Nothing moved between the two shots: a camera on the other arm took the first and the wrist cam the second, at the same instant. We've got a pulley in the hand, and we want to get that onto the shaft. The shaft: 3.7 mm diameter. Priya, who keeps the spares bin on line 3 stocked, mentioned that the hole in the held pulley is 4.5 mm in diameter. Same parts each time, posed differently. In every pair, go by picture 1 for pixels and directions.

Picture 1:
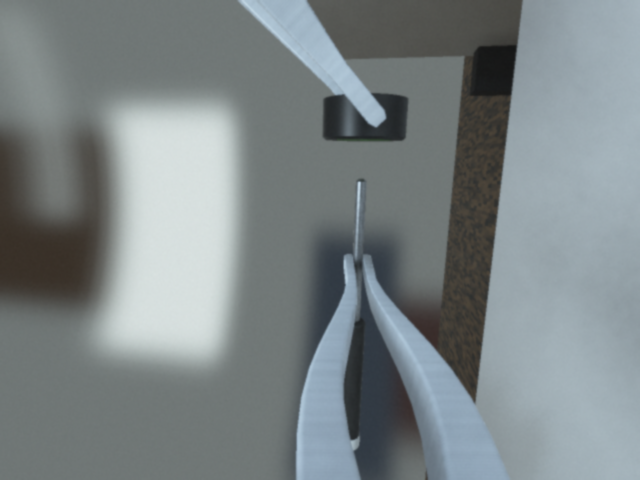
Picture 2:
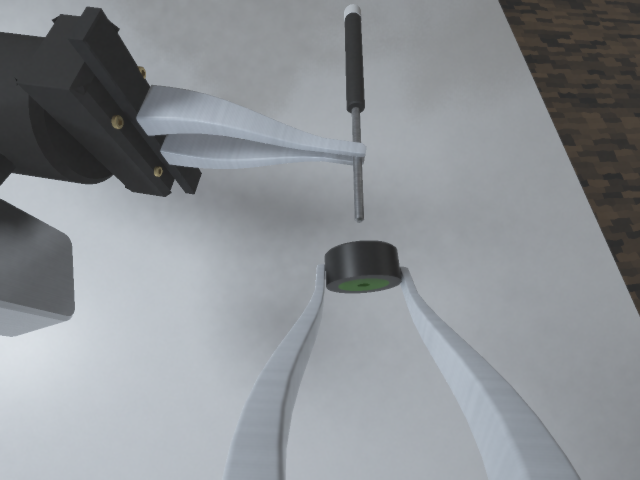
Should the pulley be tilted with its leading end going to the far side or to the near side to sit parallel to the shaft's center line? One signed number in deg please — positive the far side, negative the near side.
4

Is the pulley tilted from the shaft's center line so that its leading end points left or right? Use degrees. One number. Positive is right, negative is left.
0

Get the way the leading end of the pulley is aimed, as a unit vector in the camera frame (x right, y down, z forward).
[-0.01, 0.97, 0.25]

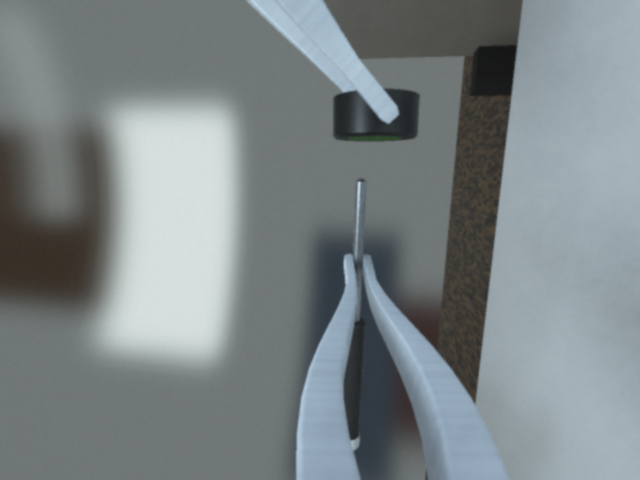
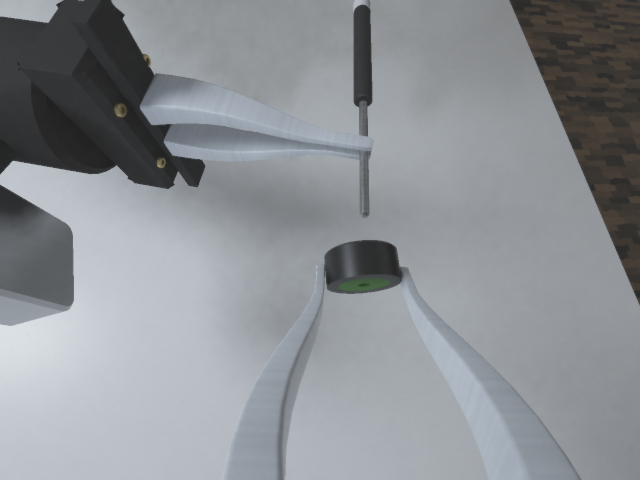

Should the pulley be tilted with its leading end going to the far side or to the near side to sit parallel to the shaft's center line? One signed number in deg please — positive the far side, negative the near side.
6

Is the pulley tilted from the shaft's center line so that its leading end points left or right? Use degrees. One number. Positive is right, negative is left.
1

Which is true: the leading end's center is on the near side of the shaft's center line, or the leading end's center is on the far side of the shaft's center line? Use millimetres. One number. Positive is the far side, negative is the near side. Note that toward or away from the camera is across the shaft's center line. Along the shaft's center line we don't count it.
-1

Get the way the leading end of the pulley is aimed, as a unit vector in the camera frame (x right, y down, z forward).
[0.00, 0.98, 0.21]

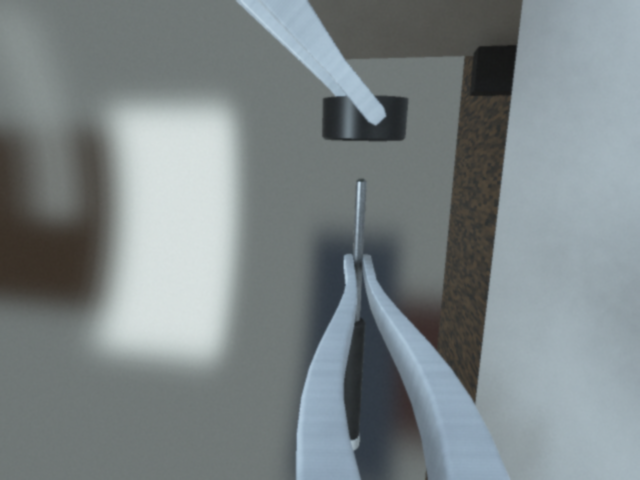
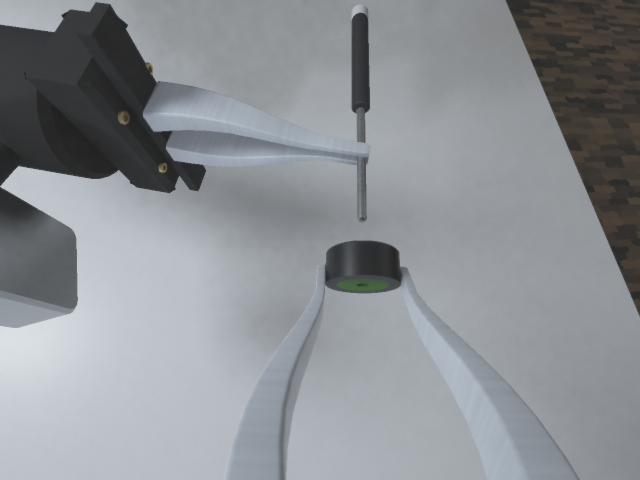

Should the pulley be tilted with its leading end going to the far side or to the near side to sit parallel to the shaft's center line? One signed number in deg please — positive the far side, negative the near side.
0

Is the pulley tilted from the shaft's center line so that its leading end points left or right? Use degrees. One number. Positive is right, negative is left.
0

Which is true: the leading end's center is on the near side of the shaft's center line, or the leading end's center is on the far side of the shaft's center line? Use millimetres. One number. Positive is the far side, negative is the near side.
0

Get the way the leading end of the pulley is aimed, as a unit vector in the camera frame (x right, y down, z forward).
[-0.01, 0.95, 0.31]
